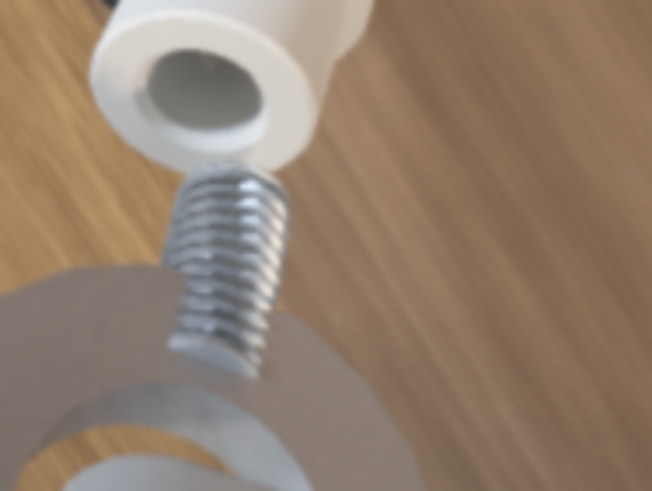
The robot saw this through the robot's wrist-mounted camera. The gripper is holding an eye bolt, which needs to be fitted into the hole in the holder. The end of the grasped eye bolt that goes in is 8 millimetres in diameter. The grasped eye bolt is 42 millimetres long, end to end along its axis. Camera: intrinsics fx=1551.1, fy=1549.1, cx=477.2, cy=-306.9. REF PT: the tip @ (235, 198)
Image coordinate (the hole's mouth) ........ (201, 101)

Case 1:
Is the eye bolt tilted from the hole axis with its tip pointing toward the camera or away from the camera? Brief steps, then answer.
If it were straight, the eye bolt would be seen about 52° from end-on
It's seen about 50° from end-on
Its rear end leans 52 - 50 = 2° toward the camera, so its tip points away from the camera
So: away
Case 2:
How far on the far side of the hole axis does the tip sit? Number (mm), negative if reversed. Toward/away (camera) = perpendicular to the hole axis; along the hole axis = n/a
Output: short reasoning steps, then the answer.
Tip at (235, 198), hole at (201, 101)
Gap along the axis ≈ 6.4 mm
Pushed straight in, it lands at (260, 127)
Its miss has a component of 5.2 px away from the camera
Scale that way ≈ 9.61 px/mm
Offset = 5.2 / 9.61 = 0.5 mm
So: 0.5
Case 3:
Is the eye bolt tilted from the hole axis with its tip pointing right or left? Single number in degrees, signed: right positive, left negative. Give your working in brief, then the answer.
Tip at (235, 198)
10 mm back along its center line: (208, 325)
If it were straight, that would be at (191, 324)
The difference has a component of 16.4 px right
At about 16.02 px/mm, that's 16.4 / 16.02 = 1.0 mm
Its rear end leans asin(1.0 / 10) = 6° that way, so its tip points left
So: -6
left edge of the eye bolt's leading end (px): (180, 184)
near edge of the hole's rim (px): (215, 61)
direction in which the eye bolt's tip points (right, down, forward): [0.03, -0.52, 0.86]
